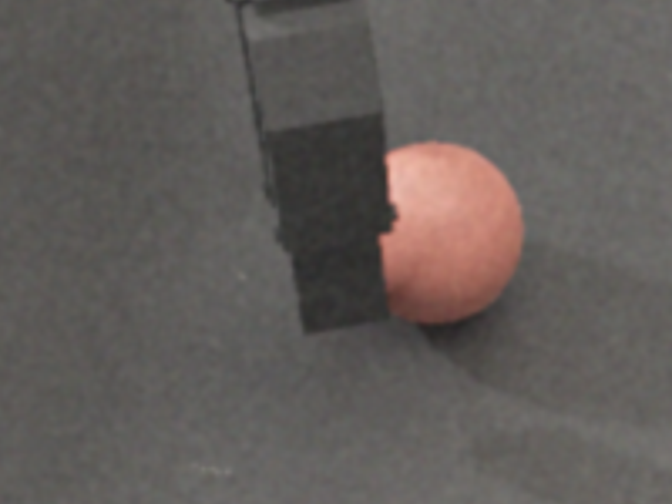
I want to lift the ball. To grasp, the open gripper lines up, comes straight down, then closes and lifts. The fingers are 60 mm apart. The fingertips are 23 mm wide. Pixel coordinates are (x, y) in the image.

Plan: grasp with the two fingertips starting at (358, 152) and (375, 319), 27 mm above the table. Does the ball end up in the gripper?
Yes.
